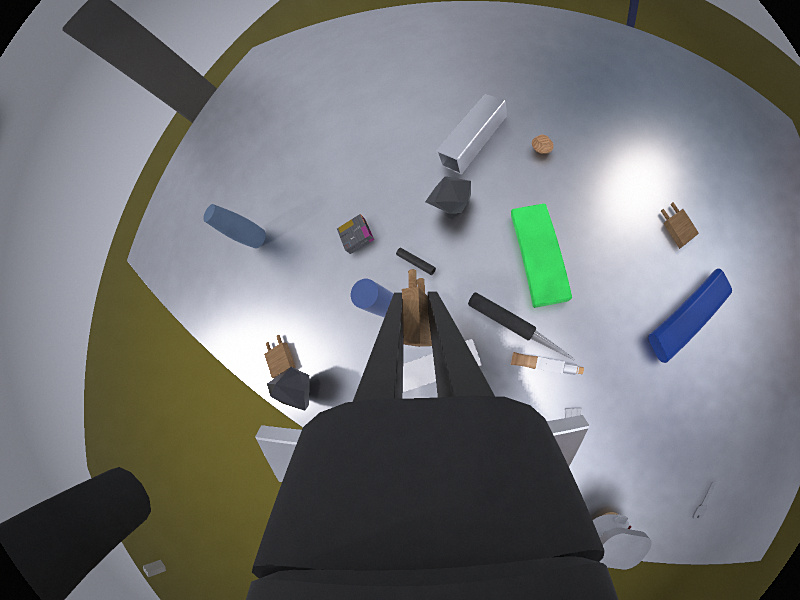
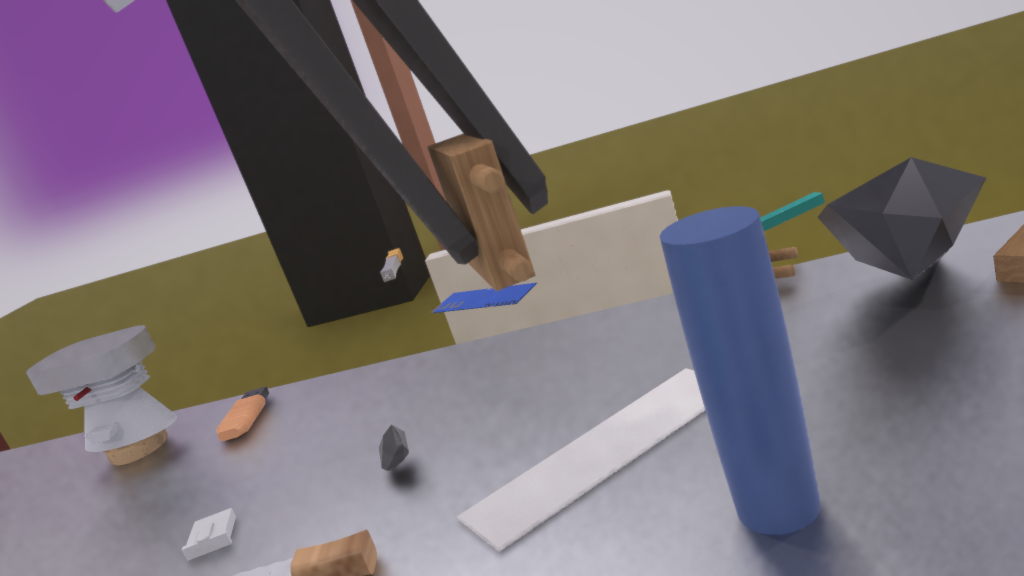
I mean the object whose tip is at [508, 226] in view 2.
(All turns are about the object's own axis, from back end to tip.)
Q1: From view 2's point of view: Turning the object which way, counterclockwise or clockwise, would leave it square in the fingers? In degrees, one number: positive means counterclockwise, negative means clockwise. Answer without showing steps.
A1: 16
